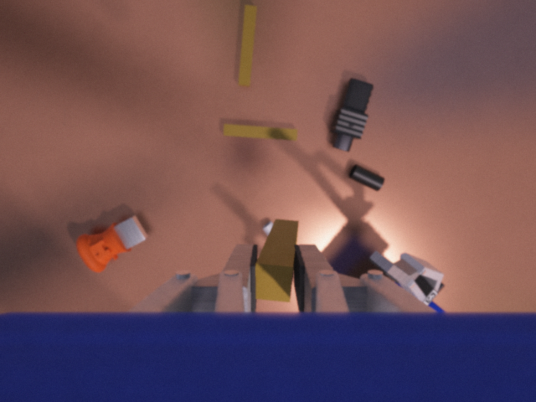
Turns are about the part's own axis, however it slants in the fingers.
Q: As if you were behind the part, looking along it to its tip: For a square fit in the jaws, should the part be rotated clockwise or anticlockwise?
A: anticlockwise

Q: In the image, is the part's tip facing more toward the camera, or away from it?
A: away
